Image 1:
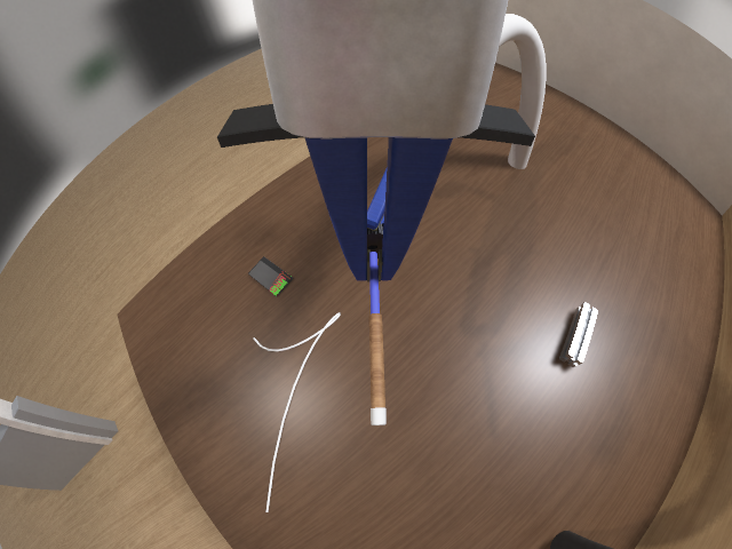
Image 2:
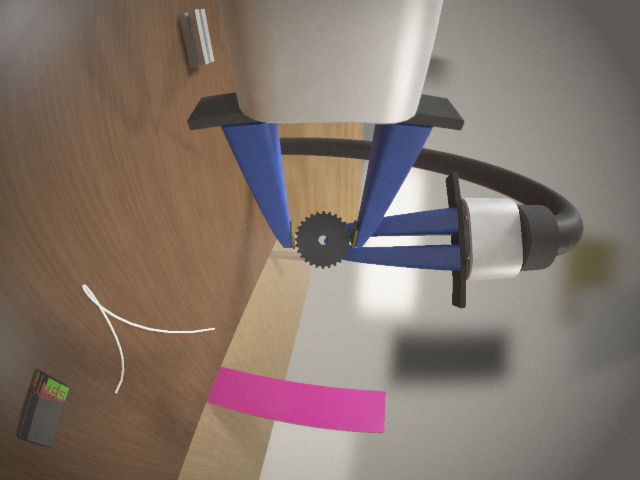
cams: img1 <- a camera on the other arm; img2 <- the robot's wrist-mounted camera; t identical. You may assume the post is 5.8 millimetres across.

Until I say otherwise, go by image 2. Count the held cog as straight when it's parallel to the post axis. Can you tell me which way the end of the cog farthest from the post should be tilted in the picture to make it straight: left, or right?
Left
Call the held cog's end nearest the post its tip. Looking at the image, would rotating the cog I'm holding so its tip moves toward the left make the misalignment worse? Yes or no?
Yes
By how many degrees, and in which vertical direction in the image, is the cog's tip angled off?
4° up
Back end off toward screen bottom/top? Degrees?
Toward screen bottom, 4°
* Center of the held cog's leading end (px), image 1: (372, 247)
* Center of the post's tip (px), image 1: (373, 253)
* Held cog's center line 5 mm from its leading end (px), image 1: (372, 241)
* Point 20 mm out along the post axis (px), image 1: (372, 231)
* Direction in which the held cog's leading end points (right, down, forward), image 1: [0.09, 0.93, -0.34]
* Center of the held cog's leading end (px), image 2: (322, 240)
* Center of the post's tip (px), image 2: (327, 241)
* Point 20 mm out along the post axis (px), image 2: (324, 238)
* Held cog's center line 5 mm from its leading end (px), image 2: (323, 239)
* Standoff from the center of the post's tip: 8 mm
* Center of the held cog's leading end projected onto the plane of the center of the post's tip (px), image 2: (323, 241)
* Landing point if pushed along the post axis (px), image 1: (373, 256)
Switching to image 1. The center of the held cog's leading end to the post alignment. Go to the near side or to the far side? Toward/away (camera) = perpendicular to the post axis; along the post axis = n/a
Near side
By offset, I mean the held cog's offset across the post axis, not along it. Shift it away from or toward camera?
Toward
